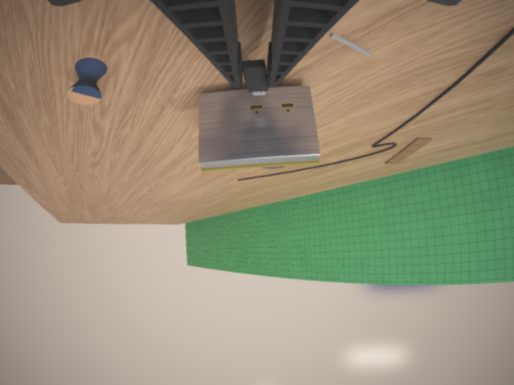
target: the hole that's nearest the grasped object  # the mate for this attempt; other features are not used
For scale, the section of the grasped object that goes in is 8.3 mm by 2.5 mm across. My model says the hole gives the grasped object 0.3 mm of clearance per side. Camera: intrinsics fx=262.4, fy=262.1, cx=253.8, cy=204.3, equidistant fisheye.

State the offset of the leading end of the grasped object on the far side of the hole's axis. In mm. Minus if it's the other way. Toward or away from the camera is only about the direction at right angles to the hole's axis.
-0.2

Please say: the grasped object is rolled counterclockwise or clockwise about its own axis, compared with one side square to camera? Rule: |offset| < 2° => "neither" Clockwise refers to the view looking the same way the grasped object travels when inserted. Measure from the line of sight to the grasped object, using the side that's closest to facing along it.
Clockwise

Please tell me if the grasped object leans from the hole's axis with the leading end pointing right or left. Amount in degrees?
4° right

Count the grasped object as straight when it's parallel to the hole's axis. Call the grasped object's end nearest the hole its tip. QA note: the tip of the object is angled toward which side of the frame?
Right

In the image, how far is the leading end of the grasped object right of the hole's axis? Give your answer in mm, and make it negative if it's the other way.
2.8

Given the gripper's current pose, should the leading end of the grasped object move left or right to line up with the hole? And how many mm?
2.8 mm left

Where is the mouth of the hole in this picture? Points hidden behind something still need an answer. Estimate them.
(256, 107)

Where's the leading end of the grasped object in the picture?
(259, 93)

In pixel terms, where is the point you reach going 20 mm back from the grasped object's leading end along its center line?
(255, 77)

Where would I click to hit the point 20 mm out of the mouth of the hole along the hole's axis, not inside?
(254, 93)

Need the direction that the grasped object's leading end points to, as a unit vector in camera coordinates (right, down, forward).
[0.11, 0.12, 0.99]

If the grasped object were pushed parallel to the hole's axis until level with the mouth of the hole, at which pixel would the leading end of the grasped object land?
(260, 107)

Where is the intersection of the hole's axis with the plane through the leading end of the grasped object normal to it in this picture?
(255, 93)

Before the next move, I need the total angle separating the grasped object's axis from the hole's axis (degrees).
4
